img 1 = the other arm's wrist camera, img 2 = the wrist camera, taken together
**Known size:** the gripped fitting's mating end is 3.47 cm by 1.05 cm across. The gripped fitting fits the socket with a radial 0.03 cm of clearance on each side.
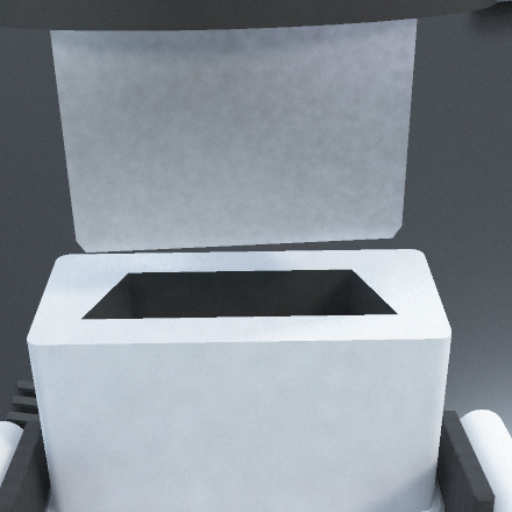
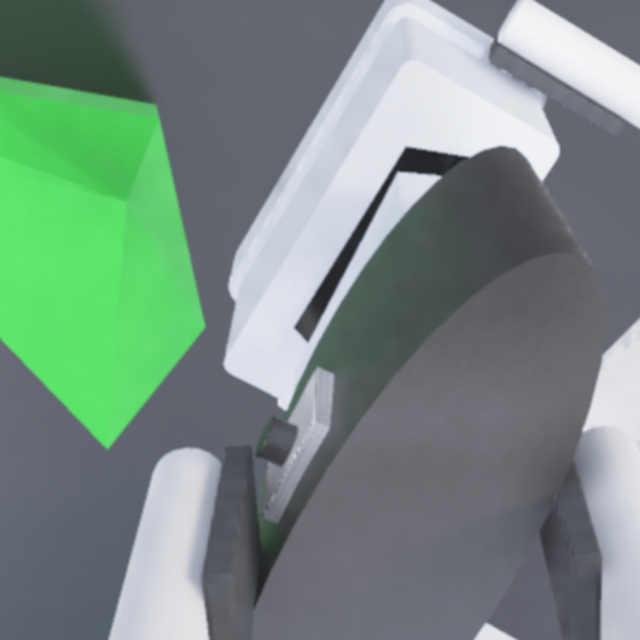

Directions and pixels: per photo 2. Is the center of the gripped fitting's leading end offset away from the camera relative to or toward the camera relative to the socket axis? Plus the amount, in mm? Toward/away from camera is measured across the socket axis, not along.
0.1 mm toward
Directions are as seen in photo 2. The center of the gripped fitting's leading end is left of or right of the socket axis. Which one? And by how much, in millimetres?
0.2 mm left
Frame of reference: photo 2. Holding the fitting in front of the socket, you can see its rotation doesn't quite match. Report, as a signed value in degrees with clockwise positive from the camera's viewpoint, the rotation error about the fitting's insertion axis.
-4 degrees
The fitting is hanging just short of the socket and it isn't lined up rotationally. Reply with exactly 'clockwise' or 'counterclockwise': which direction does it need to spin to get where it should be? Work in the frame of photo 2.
clockwise
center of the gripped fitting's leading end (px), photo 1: (237, 225)
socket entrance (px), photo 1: (239, 293)
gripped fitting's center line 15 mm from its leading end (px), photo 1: (234, 93)
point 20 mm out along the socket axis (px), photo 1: (235, 126)
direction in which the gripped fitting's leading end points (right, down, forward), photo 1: [0.01, 0.85, 0.52]
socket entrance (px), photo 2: (387, 260)
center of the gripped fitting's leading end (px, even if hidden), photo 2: (386, 286)
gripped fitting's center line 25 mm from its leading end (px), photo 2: (390, 381)
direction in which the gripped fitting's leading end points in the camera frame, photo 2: [-0.04, -0.40, 0.92]
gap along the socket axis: 8.5 mm
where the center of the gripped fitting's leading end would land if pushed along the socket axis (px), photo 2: (385, 259)
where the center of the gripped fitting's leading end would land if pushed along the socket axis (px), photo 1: (239, 292)
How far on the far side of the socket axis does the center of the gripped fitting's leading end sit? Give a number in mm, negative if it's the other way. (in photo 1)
0.2
